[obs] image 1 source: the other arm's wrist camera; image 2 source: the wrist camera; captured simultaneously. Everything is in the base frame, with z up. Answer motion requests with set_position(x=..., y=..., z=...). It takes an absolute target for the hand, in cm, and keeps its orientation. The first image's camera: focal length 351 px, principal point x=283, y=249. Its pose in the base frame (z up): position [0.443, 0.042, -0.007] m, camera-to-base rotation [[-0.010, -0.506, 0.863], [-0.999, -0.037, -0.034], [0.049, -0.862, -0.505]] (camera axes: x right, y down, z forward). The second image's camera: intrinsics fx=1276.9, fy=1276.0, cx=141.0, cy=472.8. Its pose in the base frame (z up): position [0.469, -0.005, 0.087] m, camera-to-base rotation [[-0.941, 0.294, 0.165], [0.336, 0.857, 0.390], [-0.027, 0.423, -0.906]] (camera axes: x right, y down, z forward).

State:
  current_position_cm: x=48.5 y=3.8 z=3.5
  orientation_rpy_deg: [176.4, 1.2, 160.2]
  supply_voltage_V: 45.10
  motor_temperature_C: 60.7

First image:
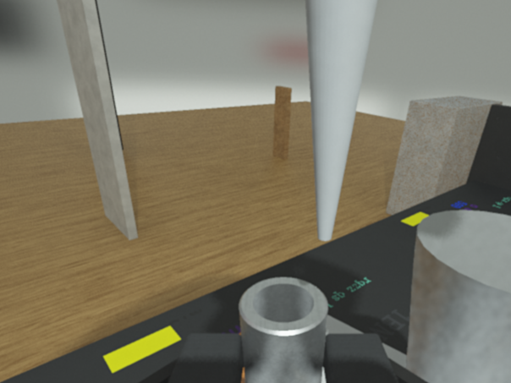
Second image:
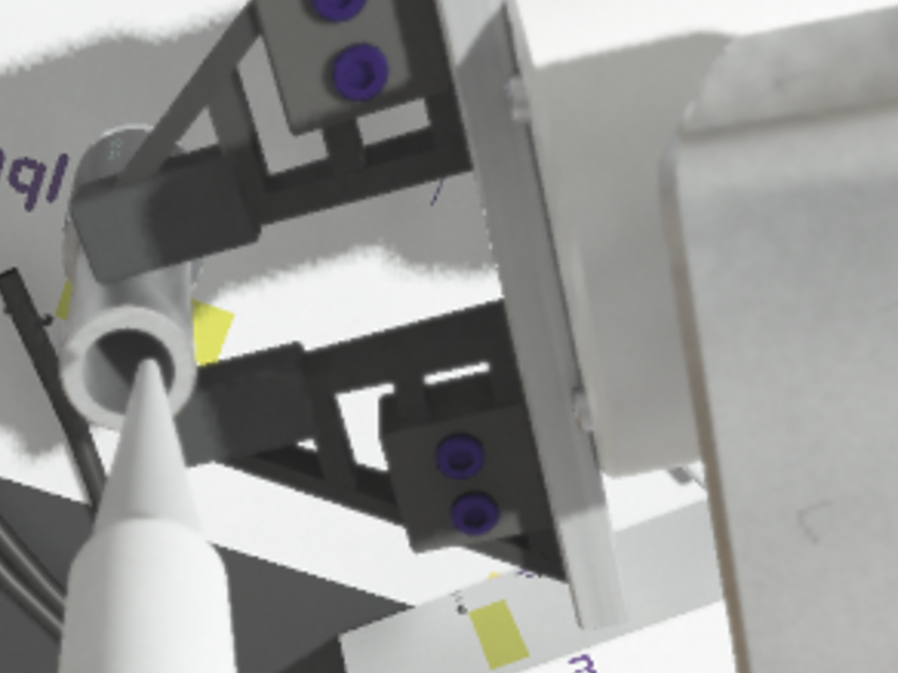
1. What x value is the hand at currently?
48.5 cm
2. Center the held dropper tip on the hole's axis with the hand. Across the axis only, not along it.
set_position(x=48.9, y=4.4, z=3.5)
